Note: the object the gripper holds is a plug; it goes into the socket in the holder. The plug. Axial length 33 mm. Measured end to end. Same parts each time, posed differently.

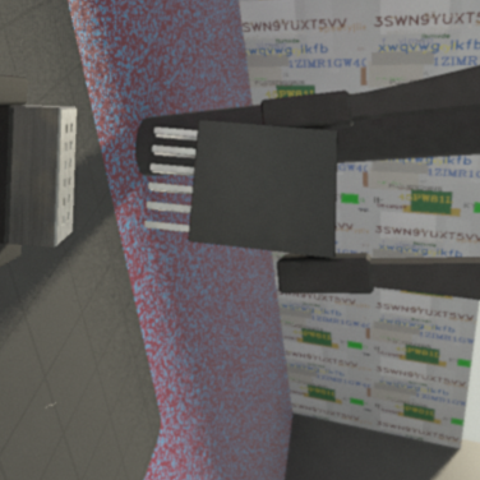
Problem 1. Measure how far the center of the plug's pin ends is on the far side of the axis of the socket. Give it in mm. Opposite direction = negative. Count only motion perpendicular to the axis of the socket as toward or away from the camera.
+0.1
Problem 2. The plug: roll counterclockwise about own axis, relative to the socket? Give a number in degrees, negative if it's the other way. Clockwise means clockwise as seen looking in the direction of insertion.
-14
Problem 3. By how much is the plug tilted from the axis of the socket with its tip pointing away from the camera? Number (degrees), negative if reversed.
0

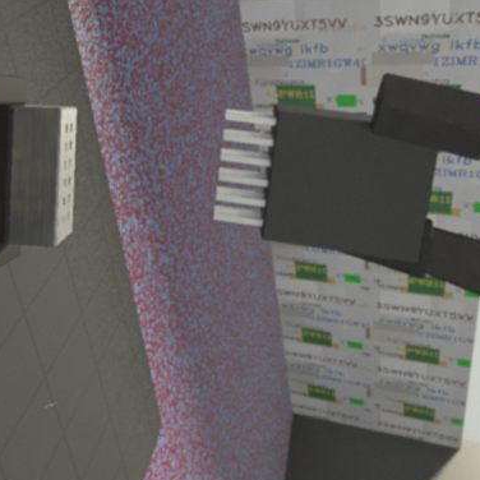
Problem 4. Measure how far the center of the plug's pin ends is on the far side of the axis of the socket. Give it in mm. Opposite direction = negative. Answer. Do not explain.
-8.6
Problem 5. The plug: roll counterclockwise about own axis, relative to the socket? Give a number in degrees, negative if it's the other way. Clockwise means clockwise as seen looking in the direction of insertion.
+8
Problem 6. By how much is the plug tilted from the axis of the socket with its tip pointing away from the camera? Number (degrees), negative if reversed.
-1

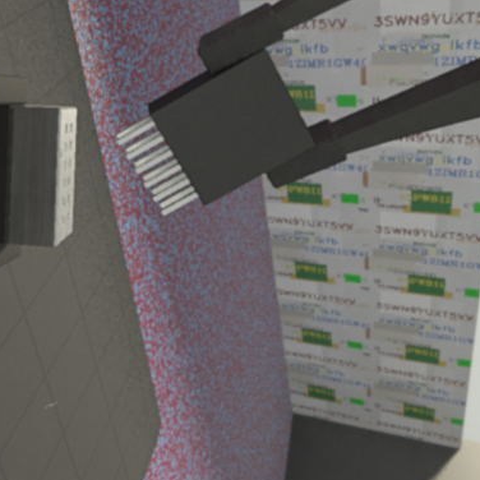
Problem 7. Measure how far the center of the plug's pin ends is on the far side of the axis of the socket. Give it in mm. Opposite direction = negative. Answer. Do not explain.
+6.3
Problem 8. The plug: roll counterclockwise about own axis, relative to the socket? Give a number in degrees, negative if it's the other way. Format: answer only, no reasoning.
+18

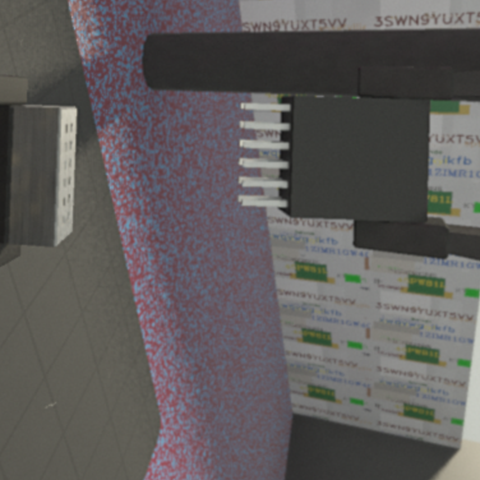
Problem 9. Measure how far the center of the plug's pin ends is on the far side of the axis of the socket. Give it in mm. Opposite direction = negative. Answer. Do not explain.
-0.9
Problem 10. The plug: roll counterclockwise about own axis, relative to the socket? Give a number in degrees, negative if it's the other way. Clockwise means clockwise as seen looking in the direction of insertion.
0
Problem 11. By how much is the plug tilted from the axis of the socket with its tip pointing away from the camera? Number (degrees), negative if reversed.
-9

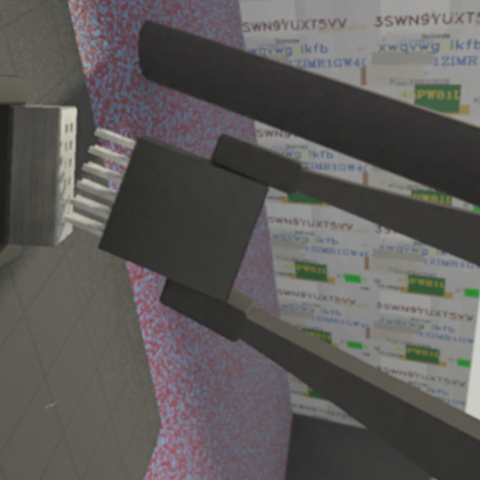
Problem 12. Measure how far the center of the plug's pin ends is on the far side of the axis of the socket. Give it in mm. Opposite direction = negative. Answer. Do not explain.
-0.1
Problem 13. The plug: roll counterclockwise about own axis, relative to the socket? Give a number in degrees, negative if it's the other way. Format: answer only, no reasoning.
0

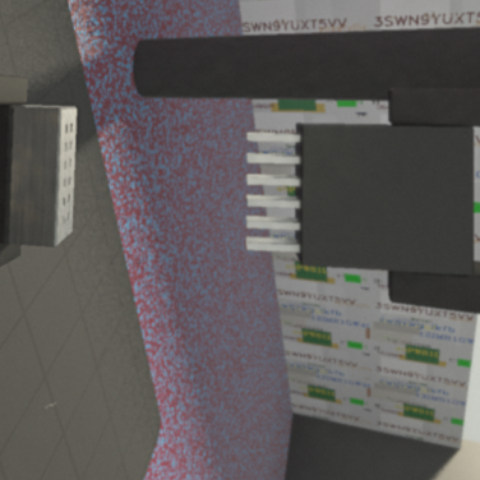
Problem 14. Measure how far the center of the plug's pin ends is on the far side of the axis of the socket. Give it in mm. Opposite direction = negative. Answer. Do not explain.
-12.0
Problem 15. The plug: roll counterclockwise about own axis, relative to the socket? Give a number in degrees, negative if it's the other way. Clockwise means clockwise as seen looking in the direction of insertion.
0
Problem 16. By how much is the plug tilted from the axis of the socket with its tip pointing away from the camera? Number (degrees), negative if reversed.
+1

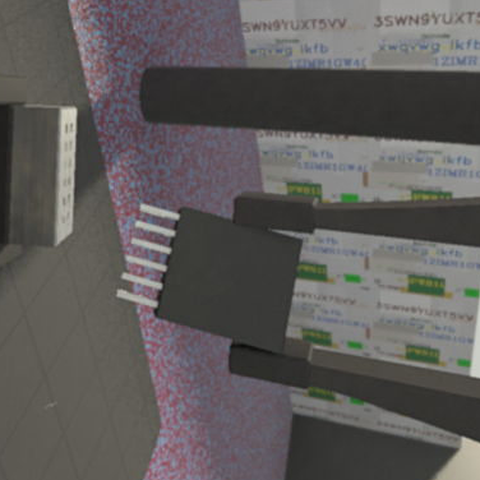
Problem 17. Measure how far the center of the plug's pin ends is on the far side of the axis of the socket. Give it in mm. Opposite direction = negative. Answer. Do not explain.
+10.9
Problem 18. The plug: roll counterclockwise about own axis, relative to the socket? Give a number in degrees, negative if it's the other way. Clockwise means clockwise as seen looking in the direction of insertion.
-17
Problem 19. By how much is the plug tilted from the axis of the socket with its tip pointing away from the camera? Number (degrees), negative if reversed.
-9

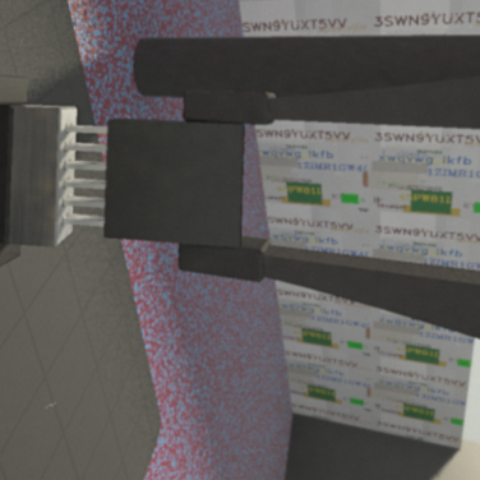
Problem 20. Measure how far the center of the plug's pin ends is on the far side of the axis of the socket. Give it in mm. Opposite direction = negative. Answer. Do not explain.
0.0
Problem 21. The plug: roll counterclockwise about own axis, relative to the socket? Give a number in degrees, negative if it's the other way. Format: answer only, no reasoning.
0
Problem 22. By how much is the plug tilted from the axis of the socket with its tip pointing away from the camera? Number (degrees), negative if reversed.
0
